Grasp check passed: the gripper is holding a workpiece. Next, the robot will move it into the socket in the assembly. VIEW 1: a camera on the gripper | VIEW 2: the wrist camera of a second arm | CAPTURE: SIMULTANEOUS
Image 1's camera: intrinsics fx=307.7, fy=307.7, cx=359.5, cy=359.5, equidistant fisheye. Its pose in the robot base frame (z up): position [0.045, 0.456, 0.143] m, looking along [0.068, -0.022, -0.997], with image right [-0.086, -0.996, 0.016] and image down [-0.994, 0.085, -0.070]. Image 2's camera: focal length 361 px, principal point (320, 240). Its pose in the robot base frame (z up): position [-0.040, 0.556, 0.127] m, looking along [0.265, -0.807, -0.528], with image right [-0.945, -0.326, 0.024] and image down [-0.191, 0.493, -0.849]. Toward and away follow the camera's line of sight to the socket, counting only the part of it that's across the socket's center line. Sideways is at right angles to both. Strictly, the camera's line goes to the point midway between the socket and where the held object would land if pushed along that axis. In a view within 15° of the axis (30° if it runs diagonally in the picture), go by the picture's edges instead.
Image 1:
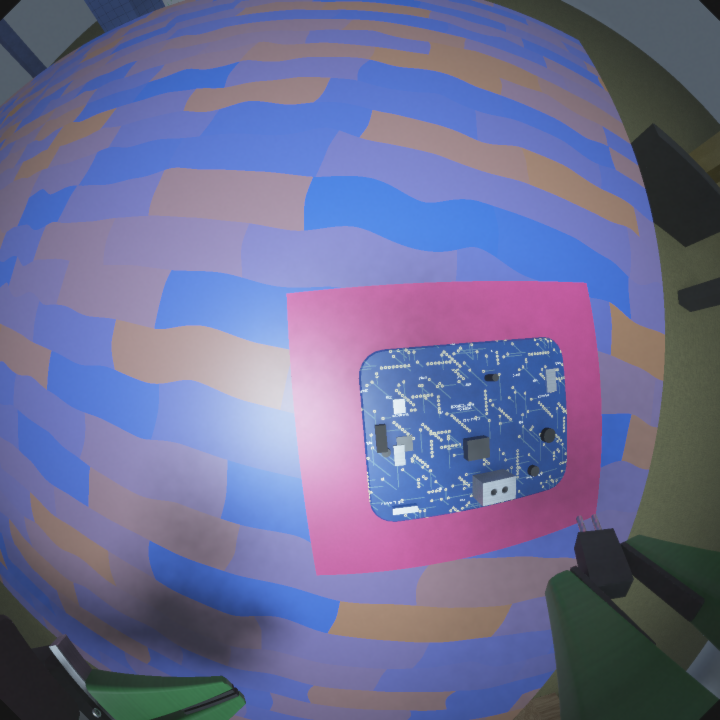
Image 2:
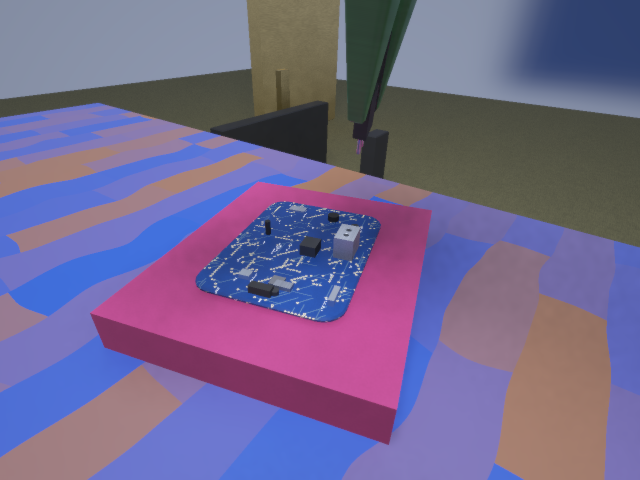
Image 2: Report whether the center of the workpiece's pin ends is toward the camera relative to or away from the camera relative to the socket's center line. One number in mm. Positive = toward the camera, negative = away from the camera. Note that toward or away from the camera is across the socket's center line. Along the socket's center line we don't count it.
-12.8
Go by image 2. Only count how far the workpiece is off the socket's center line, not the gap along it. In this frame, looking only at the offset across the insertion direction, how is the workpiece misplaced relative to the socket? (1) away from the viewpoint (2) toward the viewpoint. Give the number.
1
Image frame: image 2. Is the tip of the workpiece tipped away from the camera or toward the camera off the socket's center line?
away
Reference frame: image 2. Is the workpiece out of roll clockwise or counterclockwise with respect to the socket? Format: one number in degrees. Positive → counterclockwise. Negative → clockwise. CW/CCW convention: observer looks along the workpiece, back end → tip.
-1
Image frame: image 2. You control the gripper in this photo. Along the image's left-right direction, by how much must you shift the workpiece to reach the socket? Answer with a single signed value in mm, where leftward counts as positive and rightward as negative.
+2.7 mm
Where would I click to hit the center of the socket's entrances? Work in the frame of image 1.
(499, 491)
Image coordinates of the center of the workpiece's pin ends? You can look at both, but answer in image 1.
(586, 517)
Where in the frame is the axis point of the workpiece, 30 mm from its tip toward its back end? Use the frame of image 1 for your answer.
(607, 584)
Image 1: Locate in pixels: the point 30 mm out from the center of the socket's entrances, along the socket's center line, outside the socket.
(538, 519)
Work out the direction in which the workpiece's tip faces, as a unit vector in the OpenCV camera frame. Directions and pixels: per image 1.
[0.41, -0.11, 0.90]
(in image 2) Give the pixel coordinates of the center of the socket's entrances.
(347, 232)
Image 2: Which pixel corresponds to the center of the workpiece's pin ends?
(359, 149)
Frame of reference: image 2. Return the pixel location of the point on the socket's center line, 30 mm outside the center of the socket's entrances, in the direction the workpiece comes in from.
(351, 176)
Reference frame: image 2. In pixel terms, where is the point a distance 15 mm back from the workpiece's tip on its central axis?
(363, 124)
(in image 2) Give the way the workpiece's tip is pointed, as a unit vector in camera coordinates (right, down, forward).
[-0.01, 0.51, 0.86]
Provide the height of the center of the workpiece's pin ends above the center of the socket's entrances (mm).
38.8 mm
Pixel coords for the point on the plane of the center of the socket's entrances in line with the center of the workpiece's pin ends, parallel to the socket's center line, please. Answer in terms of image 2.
(353, 220)
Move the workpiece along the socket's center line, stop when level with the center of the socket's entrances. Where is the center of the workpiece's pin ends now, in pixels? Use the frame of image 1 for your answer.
(527, 484)
